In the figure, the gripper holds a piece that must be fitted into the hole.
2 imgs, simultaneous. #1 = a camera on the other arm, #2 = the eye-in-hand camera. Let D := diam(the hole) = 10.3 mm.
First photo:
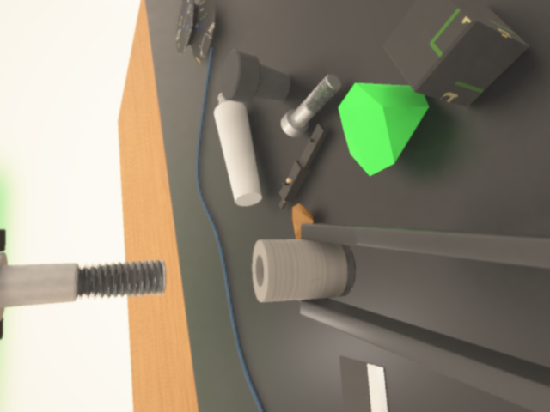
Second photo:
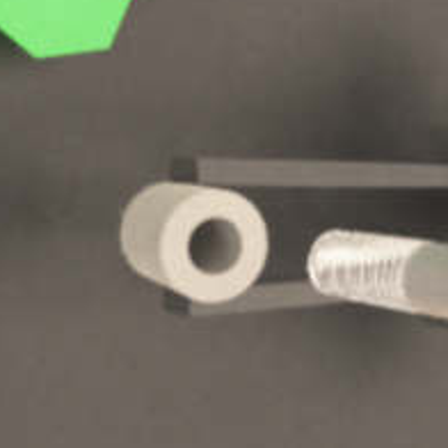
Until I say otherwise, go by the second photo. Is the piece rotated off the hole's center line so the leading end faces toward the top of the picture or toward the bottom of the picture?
down
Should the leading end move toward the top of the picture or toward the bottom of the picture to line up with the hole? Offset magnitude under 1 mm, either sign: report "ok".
down
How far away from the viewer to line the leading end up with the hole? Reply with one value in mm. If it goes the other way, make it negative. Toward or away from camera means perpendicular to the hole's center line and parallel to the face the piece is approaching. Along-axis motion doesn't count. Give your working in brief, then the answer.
The second photo: leading end at (332, 262), hole at (215, 246)
The first photo: leading end at (162, 276), hole at (259, 270)
Let g be the gap along the axis, d the offset away from the second photo's camera, and s the offset downward in the second photo
s ≈ -2.9 mm
In the second photo it looks 17.8 mm out along the axis: 0.36 g + 0.93 d + 0.02 s = 17.8
In the first photo it looks 26.9 mm out along the axis: 0.97 g - 0.23 d + 0.11 s = 26.9
Solving: g = 29.9 mm, d = 7.6 mm
So: -7.6
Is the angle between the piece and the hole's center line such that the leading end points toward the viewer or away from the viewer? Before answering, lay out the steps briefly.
If it were straight, the piece would be seen about 28° from end-on
It's seen about 39° from end-on
Its rear end leans 39 - 28 = 11° away from the viewer, so its leading end points toward the viewer
So: toward
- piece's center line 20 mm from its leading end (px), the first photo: (81, 281)
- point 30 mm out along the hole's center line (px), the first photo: (162, 274)
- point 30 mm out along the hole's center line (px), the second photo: (284, 268)
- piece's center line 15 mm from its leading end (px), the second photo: (397, 273)
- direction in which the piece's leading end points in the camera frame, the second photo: [-0.66, 0.00, 0.76]
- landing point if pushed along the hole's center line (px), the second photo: (257, 241)
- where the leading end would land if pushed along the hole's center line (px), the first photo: (266, 272)
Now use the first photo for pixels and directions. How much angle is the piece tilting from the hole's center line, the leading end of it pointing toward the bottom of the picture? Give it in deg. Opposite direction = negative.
-1
